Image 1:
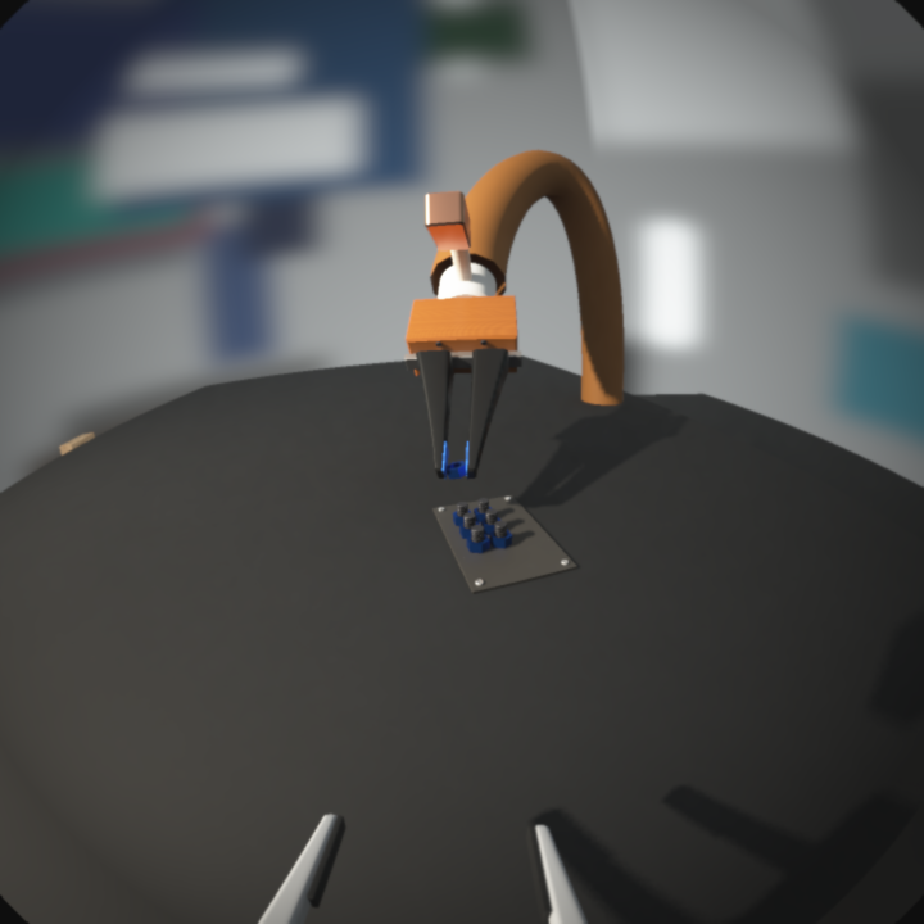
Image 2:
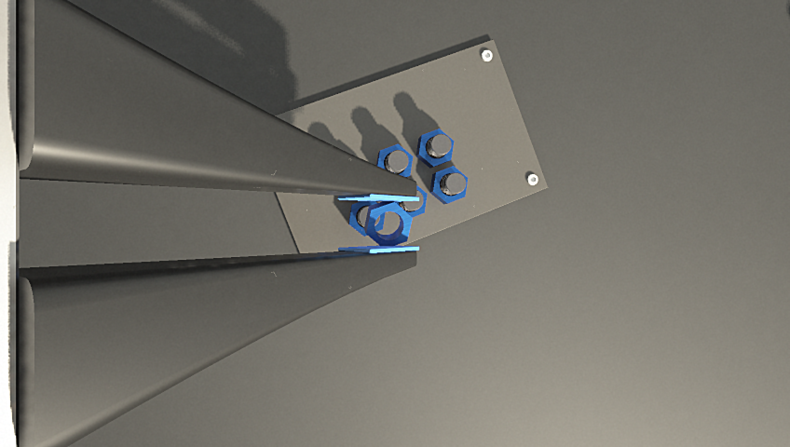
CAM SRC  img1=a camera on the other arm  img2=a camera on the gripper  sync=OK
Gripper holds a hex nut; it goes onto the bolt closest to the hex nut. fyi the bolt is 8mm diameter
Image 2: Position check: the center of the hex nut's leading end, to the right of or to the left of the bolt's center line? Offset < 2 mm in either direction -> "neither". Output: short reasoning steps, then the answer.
Leading end at (386, 221), bolt at (369, 216)
Gap along the axis ≈ 23.1 mm
Pushed straight on, it lands at (378, 221)
Its miss has a component of 8.7 px to the right
Scale that way ≈ 2.77 px/mm
Offset = 8.7 / 2.77 = 3.1 mm
Answer: Right

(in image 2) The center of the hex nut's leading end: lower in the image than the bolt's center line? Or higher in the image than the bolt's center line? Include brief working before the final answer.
Leading end at (386, 221), bolt at (369, 216)
Gap along the axis ≈ 23.1 mm
Pushed straight on, it lands at (378, 221)
Its miss has a component of 4.7 px toward the bottom of the picture
Scale that way ≈ 2.78 px/mm
Offset = 4.7 / 2.78 = 1.7 mm
Answer: Lower

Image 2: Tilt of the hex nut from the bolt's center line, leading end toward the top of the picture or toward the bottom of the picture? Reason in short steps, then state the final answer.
Leading end at (386, 221)
10 mm back along its center line: (391, 228)
If it were straight, that would be at (390, 221)
The difference has a component of 7.3 px toward the bottom of the picture
At about 3.41 px/mm, that's 7.3 / 3.41 = 2.1 mm
Its tail end leans asin(2.1 / 10) = 12° that way, so its leading end points toward the top of the picture
Answer: Up

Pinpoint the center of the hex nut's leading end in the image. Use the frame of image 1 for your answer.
(457, 474)

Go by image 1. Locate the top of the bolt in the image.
(462, 503)

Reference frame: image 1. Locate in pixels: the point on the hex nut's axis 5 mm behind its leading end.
(455, 468)

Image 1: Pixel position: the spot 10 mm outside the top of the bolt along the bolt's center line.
(461, 490)

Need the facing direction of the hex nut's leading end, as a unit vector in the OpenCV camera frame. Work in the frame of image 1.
[0.25, 0.90, 0.35]

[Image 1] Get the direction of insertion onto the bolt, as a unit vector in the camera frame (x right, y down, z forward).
[0.04, 0.93, 0.36]

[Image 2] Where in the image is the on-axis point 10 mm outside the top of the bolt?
(372, 216)

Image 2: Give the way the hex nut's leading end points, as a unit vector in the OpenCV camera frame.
[-0.17, -0.21, 0.96]

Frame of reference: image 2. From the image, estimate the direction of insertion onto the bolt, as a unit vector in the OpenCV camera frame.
[-0.14, 0.00, 0.99]

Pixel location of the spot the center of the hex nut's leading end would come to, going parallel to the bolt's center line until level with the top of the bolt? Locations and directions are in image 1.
(459, 506)
